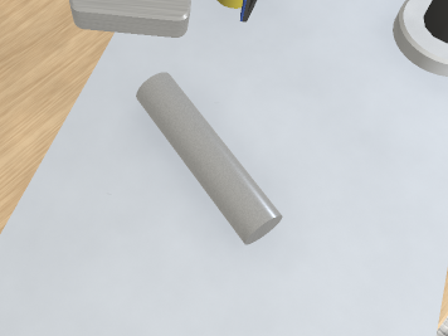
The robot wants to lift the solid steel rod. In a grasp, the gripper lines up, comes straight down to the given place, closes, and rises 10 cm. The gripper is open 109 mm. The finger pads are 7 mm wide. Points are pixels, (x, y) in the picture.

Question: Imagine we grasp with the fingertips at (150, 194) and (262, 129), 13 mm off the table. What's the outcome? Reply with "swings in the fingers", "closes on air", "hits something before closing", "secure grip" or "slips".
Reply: secure grip
